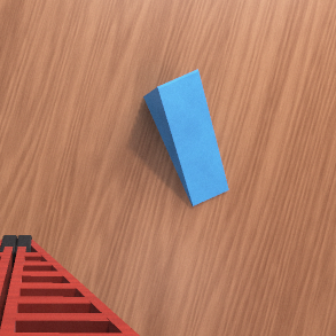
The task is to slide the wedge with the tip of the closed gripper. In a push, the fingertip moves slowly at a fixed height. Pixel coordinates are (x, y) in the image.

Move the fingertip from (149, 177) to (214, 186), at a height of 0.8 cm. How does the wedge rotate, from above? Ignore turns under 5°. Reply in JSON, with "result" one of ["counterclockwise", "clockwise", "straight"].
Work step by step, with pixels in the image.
In the image, it goes mostly right.
The center of mass is at (184, 125). Projected to the push's height, it's at (180, 126).
The push's line passes below the center of mass.
Pushing right, below the center of mass, turns it counterclockwise.
Answer: {"result": "counterclockwise"}
